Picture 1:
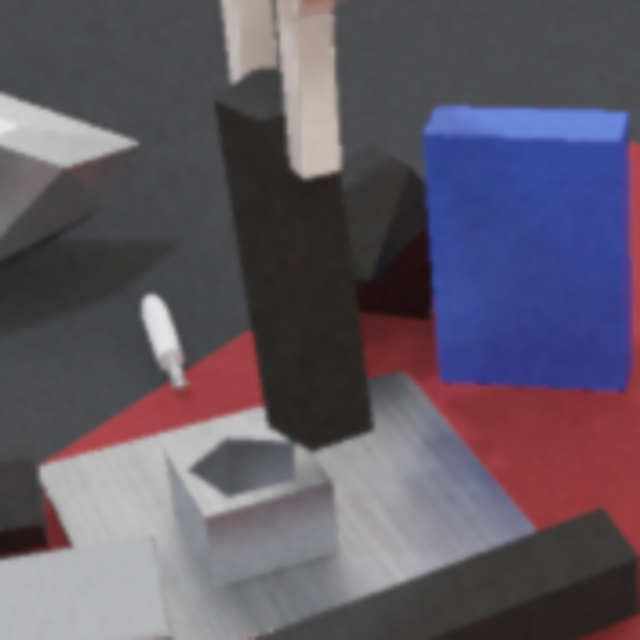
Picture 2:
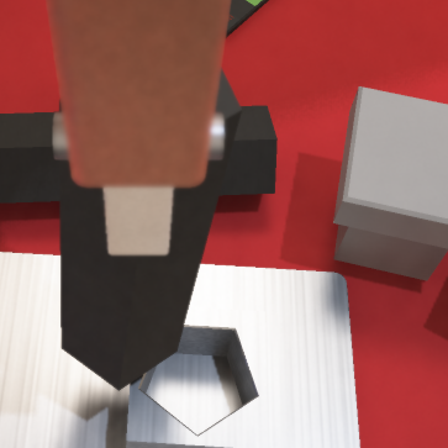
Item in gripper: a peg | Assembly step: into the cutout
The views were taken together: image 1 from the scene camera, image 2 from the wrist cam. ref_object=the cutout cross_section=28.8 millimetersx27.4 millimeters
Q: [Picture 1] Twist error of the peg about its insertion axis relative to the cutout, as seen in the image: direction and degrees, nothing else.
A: counterclockwise 3°

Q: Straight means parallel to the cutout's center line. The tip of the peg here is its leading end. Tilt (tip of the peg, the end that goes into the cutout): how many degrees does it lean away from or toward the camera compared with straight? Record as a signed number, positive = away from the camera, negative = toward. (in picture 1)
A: 3°

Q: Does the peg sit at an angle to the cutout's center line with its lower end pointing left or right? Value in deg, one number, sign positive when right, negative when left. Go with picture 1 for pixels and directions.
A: 2

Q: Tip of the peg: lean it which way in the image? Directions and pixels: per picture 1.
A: Left

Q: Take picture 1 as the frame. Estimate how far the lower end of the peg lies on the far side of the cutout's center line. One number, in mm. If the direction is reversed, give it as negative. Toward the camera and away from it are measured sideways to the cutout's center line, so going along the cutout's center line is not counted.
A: 1
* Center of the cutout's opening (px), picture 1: (247, 464)
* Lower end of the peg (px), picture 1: (324, 419)
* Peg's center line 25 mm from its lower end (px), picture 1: (312, 336)
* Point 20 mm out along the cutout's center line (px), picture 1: (238, 397)
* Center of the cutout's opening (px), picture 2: (198, 373)
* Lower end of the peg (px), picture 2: (119, 332)
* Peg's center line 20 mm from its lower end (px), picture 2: (124, 295)
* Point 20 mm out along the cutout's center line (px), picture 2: (205, 343)
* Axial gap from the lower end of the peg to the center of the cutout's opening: 11 mm
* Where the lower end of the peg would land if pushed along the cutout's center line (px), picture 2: (119, 348)
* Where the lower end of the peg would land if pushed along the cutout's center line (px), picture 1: (327, 453)

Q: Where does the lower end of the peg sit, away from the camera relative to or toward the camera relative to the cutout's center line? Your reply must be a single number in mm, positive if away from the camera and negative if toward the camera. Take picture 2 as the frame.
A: 4

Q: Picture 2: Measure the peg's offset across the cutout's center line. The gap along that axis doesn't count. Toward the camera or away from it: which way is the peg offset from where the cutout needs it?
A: Away
